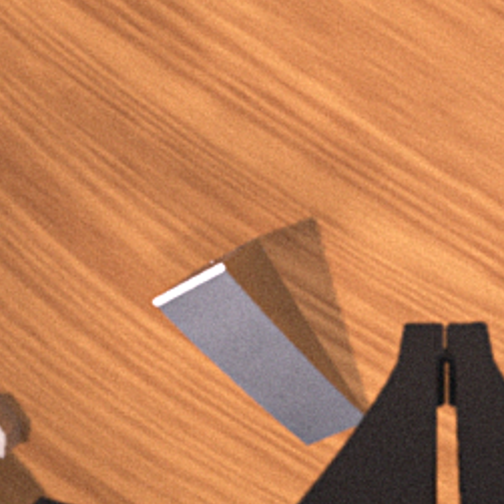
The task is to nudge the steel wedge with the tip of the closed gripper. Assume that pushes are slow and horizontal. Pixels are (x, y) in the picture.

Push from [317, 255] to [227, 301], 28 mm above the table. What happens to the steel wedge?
It slides, and turns counterclockwise by about 25° (seen from above).
